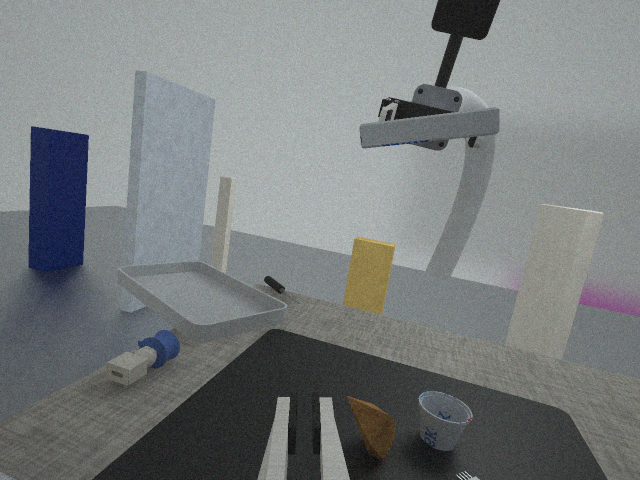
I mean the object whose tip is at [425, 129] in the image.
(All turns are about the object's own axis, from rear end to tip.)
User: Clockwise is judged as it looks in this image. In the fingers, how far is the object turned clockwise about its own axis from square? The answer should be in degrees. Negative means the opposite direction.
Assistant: -20
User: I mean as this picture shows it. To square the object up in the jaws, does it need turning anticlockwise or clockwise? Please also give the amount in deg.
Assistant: 20° clockwise
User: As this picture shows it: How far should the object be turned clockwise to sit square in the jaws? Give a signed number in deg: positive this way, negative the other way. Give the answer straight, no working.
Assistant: 20
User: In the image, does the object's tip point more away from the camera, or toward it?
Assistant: toward
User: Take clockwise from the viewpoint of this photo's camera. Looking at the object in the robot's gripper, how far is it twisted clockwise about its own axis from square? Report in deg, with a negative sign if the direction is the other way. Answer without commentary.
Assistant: -20
